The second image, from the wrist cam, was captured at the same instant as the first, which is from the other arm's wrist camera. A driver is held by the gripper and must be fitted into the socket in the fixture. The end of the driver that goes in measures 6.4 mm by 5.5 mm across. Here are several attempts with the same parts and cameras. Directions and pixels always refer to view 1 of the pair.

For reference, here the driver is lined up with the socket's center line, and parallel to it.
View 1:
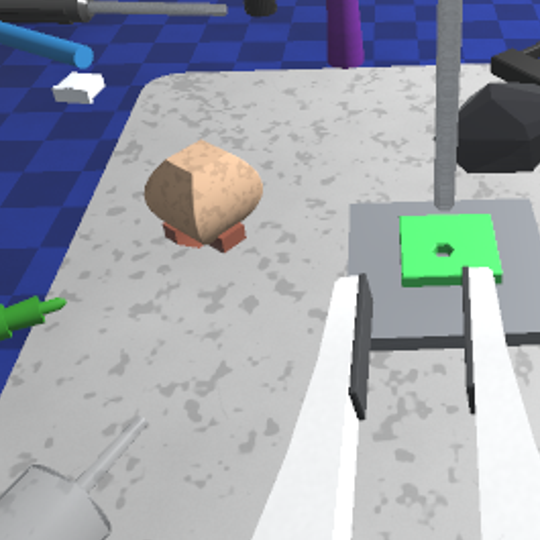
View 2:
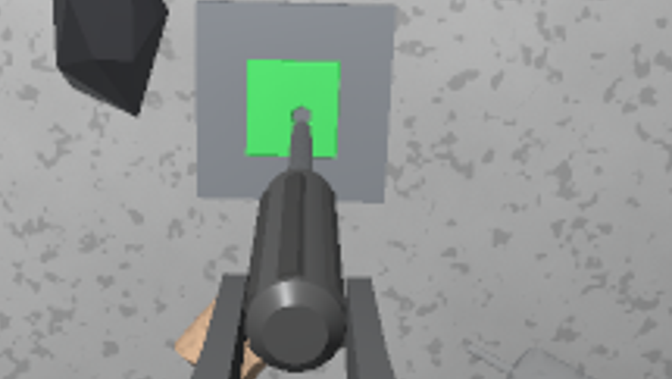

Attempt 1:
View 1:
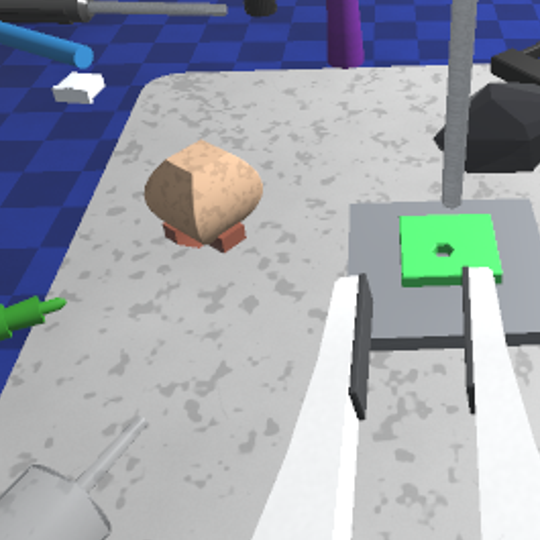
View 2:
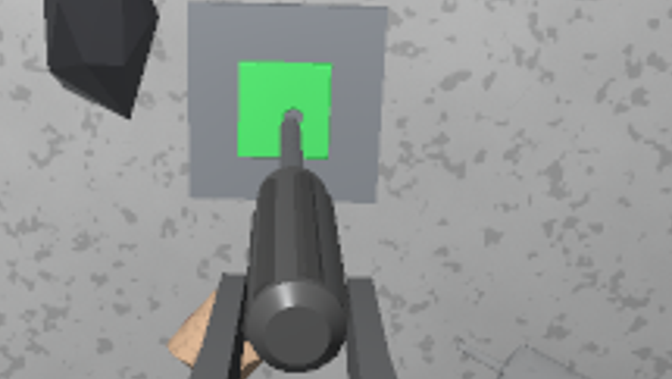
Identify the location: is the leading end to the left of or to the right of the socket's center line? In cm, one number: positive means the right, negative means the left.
0.22
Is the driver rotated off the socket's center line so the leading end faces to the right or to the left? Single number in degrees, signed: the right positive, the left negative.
-1
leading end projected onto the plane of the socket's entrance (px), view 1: (449, 247)
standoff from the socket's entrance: 1.81 cm

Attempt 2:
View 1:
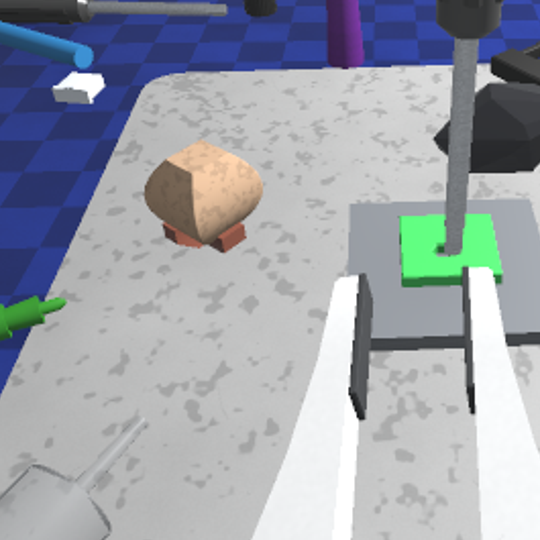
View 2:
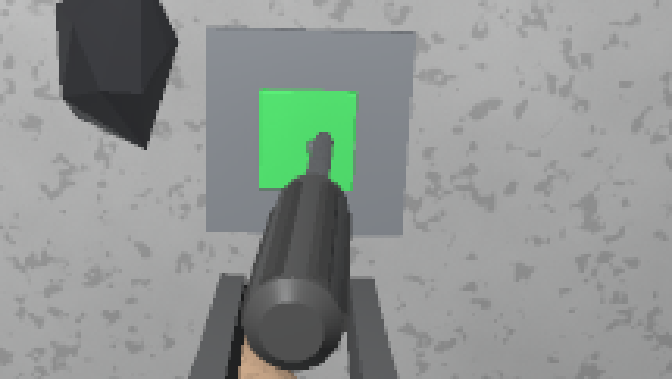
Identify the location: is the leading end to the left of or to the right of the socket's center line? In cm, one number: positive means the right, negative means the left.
0.33
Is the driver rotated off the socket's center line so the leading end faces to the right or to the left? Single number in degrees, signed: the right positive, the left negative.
-1
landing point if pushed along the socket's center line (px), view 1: (453, 253)
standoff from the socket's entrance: 0.13 cm

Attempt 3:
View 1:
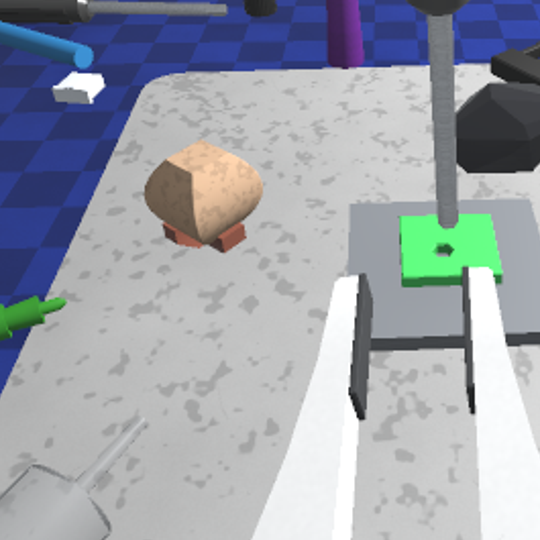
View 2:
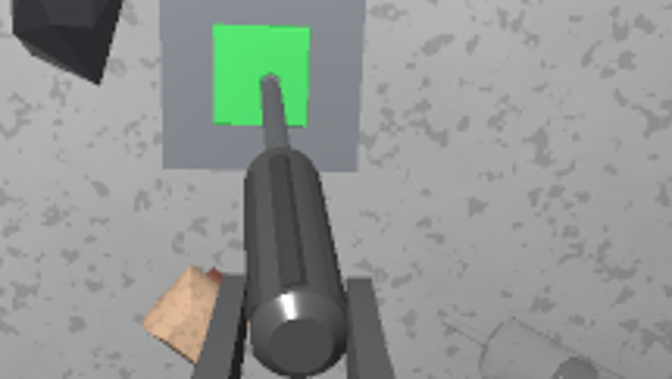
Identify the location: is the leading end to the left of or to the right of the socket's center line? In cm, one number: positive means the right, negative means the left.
0.14
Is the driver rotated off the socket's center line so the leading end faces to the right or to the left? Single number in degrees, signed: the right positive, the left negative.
3
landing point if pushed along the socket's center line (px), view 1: (447, 249)
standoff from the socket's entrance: 1.08 cm

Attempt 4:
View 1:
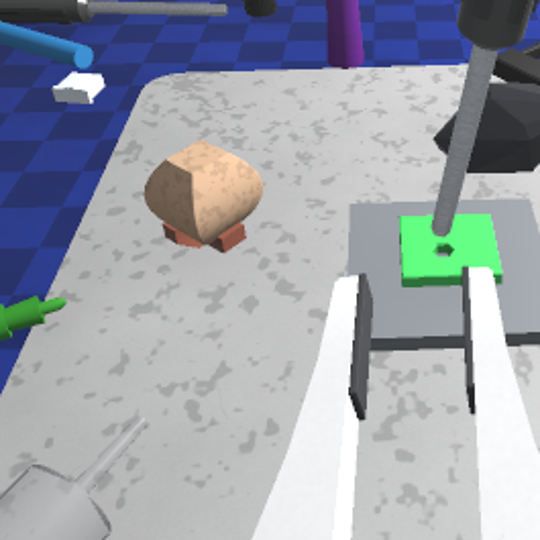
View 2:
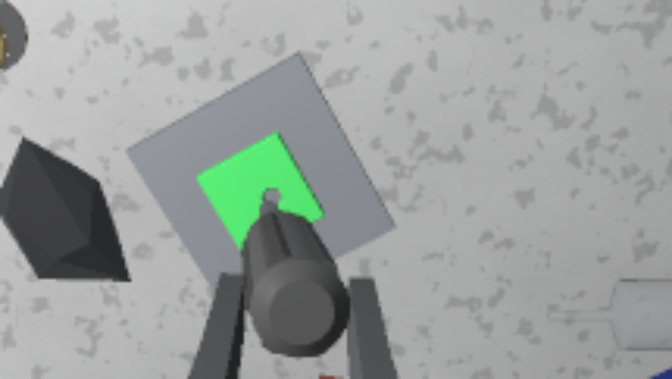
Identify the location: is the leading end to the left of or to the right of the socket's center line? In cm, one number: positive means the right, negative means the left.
-0.09
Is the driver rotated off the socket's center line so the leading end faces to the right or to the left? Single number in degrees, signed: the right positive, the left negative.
-8
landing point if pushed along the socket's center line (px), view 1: (439, 246)
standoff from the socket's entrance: 0.66 cm
